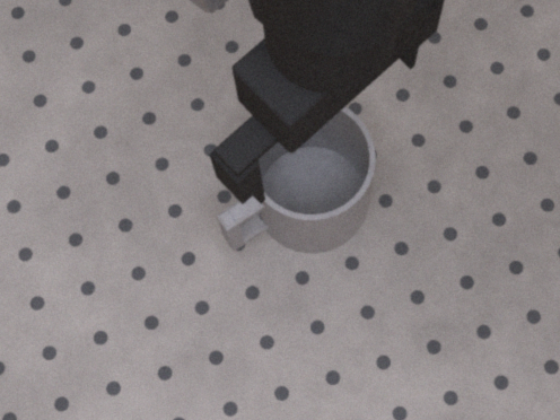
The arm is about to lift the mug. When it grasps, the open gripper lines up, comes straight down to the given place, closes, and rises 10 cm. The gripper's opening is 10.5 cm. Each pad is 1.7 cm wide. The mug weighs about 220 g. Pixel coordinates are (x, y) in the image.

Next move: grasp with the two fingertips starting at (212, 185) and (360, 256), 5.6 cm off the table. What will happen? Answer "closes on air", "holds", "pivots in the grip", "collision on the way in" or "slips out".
holds
